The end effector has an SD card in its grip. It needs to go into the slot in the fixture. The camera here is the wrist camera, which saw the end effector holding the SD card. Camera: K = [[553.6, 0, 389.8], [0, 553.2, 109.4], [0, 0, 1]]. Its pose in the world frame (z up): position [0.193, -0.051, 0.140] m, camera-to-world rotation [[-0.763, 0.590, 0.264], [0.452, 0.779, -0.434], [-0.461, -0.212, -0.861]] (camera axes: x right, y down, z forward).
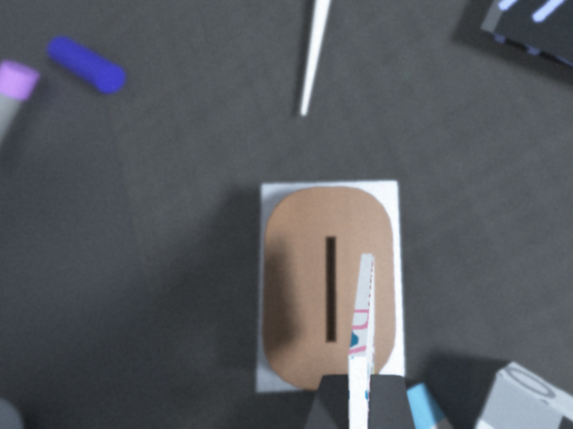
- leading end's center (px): (368, 317)
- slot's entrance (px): (330, 288)
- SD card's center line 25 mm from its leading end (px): (360, 410)
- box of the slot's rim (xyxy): [325, 235, 336, 342]
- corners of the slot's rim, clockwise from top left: (325, 236), (335, 235), (336, 342), (325, 342)
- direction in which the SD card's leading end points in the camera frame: [0.00, -0.14, 0.99]
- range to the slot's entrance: 14.1 cm
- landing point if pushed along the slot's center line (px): (360, 302)
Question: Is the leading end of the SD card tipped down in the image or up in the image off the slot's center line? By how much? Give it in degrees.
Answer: up, 23°
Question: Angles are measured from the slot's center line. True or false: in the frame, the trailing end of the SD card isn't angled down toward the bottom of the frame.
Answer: False
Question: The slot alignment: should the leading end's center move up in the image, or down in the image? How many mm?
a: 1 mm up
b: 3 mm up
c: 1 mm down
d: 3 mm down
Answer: b
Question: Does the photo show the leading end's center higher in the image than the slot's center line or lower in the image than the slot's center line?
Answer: lower
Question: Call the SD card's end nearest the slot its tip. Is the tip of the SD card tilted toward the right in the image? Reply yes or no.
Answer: yes
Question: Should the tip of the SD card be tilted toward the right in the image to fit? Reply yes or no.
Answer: no
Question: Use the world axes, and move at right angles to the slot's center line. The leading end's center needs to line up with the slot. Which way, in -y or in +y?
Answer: -y
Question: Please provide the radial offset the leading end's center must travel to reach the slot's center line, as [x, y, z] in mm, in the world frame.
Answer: [3.5, -6.0, 3.8]
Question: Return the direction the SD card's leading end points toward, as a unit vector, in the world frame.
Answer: [0.18, -0.54, -0.82]
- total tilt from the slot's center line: 23°
